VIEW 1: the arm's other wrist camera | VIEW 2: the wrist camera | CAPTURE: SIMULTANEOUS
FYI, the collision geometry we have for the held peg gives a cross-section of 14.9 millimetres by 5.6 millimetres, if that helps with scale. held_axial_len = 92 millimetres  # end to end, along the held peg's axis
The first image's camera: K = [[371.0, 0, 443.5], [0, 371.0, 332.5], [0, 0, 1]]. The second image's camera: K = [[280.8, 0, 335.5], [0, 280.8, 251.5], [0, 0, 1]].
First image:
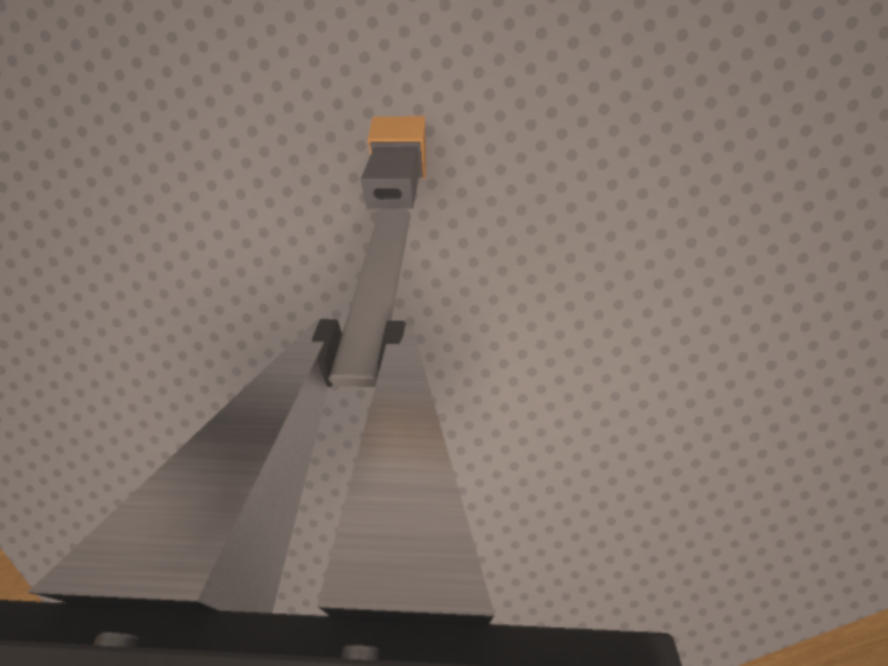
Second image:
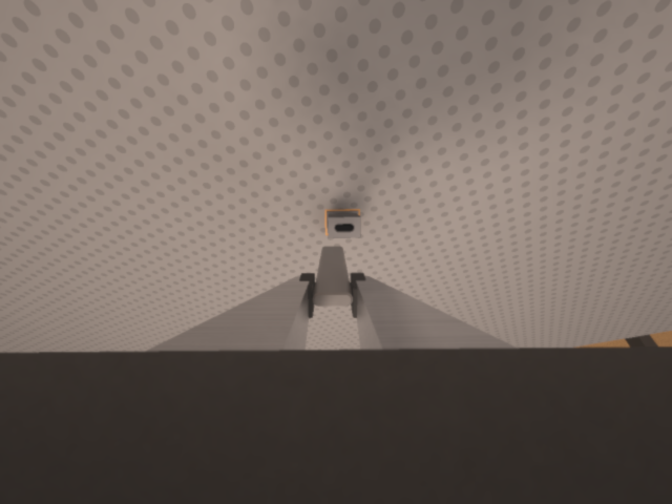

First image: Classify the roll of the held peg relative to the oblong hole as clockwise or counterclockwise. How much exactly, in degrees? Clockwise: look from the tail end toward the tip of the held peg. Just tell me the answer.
1° clockwise

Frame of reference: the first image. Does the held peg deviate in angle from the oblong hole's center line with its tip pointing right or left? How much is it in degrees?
0°

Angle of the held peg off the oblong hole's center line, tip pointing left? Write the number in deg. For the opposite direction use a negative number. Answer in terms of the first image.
0

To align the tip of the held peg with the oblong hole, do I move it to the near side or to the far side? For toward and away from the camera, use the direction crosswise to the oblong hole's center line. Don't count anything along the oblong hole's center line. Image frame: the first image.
Far side

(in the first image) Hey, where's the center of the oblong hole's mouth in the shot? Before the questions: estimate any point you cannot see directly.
x=387, y=194

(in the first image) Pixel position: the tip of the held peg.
x=394, y=213

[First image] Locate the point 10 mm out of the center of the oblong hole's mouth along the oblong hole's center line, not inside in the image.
x=384, y=204

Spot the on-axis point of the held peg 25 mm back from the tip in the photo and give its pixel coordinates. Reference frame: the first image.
x=386, y=246

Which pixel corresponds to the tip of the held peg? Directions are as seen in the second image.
x=332, y=249

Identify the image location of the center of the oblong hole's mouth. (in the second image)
x=344, y=227

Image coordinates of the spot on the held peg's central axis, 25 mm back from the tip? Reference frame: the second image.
x=332, y=258

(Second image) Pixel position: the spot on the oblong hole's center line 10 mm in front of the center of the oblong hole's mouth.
x=344, y=229

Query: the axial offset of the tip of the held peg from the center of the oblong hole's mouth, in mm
37.1

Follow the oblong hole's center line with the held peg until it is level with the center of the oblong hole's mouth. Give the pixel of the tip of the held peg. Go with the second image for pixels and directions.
x=332, y=240

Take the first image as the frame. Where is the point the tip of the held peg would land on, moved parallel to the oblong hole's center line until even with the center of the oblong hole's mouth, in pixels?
x=403, y=176
